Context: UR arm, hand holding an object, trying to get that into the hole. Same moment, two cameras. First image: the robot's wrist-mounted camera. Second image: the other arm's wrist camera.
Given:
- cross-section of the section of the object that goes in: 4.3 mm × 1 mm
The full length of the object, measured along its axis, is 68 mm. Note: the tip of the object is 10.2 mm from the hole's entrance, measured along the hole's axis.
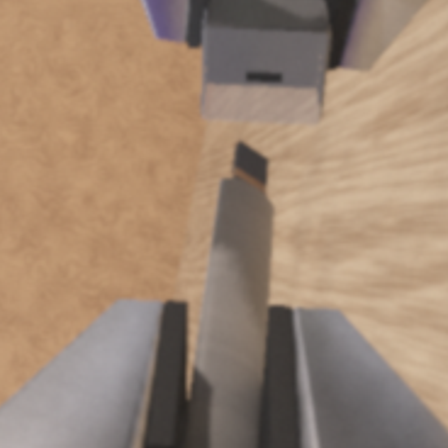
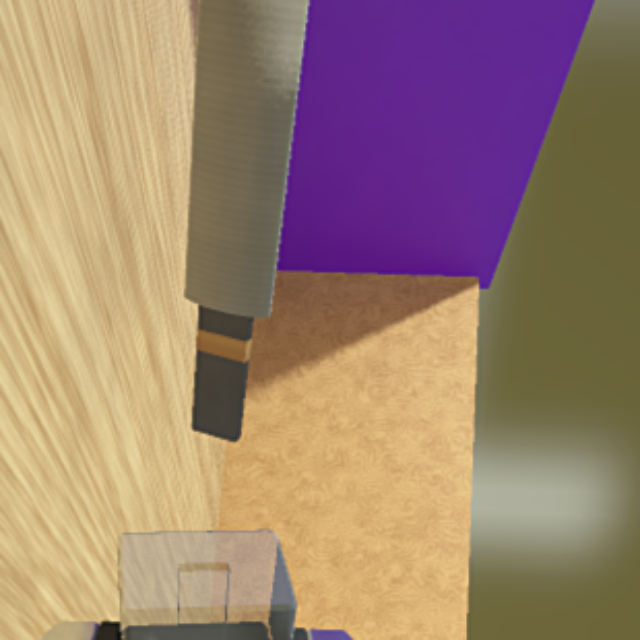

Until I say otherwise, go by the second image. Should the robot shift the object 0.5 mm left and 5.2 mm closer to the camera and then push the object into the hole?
No. Swing the object's back end 2 degrees left, pivoting on its tip. Roll it 31 degrees counterclockwise, as seen from its back end. Then make that move, and push it straight in.
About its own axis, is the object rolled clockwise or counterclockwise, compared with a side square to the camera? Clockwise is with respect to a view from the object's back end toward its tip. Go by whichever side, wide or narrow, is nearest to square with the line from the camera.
clockwise
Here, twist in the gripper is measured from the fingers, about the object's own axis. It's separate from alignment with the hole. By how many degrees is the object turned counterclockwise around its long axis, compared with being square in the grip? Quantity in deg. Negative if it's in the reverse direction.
-31
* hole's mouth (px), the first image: (264, 77)
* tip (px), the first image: (252, 152)
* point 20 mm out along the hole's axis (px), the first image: (264, 149)
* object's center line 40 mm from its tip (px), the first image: (230, 365)
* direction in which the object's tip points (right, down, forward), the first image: [0.07, -0.69, 0.72]
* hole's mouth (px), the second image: (204, 566)
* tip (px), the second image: (215, 434)
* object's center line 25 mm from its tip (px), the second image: (247, 65)
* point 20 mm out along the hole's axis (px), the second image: (213, 342)
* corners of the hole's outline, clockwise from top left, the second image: (178, 563), (228, 562), (230, 570), (179, 571)
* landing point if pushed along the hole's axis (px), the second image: (211, 534)
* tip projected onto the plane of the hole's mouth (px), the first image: (252, 115)
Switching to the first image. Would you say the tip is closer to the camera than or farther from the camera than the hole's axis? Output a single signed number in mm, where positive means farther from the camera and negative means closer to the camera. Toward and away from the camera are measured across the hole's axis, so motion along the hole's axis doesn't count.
5.0
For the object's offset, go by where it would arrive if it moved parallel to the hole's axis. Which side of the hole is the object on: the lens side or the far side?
the far side
